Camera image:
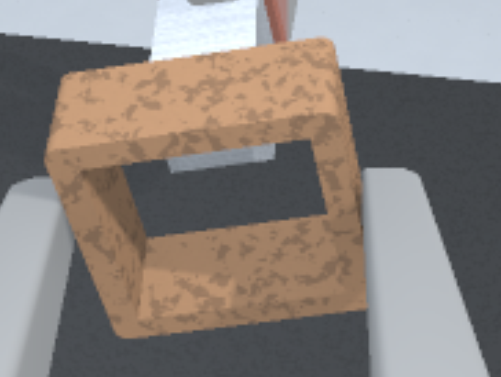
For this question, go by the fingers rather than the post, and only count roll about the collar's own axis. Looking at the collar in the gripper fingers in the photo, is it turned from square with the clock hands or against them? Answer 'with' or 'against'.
against
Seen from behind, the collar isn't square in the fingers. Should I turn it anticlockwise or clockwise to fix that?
clockwise
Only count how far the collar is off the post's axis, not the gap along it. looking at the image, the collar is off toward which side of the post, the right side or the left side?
the right side
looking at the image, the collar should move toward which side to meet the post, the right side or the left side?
the left side
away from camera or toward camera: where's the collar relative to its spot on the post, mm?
toward camera, 1 mm
